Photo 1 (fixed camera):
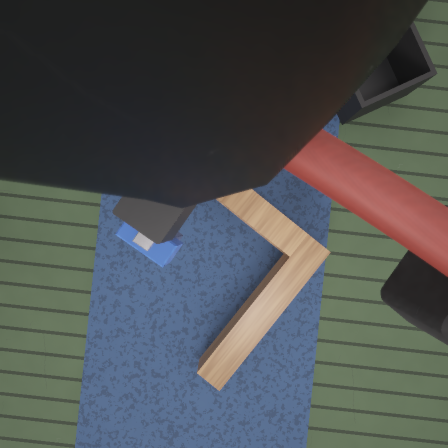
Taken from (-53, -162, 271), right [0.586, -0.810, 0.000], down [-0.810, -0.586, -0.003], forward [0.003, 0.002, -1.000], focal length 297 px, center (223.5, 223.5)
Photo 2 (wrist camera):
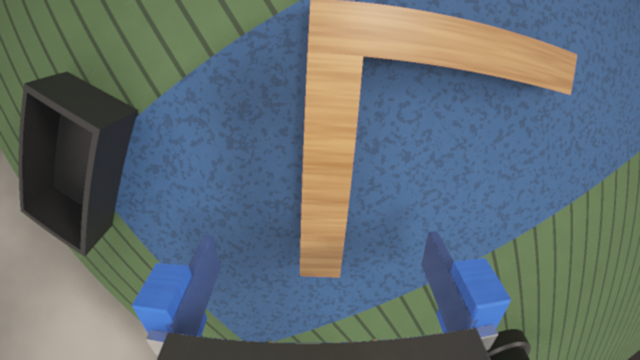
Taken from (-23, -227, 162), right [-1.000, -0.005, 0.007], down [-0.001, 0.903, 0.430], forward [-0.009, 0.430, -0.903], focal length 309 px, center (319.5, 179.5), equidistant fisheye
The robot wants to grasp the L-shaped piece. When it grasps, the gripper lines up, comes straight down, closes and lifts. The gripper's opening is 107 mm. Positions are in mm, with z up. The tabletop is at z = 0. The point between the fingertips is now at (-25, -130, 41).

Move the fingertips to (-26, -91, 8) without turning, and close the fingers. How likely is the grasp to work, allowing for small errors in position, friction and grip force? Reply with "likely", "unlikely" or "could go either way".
could go either way

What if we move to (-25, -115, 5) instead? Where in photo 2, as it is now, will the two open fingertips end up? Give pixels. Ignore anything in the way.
(236, 234) and (403, 232)

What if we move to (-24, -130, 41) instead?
(216, 251) and (422, 248)
